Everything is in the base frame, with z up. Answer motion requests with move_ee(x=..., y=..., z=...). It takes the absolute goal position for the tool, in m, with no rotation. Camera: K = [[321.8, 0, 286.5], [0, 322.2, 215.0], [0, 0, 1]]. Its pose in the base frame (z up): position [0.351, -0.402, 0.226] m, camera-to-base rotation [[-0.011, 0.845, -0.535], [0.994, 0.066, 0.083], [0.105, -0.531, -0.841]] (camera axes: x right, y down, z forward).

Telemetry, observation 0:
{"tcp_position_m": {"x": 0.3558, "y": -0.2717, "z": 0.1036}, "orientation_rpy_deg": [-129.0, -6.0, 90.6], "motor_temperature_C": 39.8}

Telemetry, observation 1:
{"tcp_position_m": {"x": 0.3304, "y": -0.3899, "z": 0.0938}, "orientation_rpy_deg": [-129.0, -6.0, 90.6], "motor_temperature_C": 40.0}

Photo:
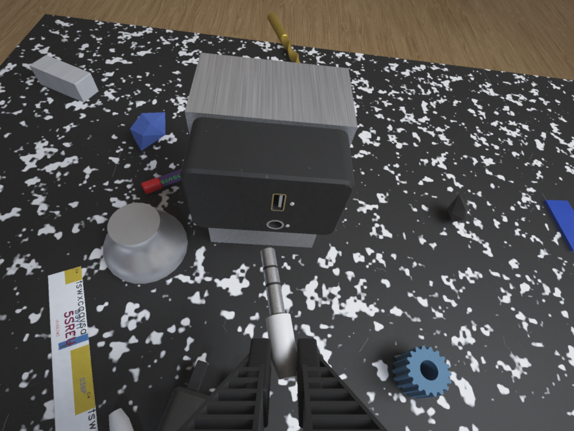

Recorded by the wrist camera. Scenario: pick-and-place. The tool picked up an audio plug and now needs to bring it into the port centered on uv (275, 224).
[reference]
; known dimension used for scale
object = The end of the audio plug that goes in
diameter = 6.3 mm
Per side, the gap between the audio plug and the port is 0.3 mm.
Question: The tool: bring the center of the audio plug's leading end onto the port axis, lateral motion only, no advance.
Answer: move_ee(x=0.3304, y=-0.3861, z=0.0825)

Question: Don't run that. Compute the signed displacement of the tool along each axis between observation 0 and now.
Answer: {"x": -0.0254, "y": -0.1182, "z": -0.0098}
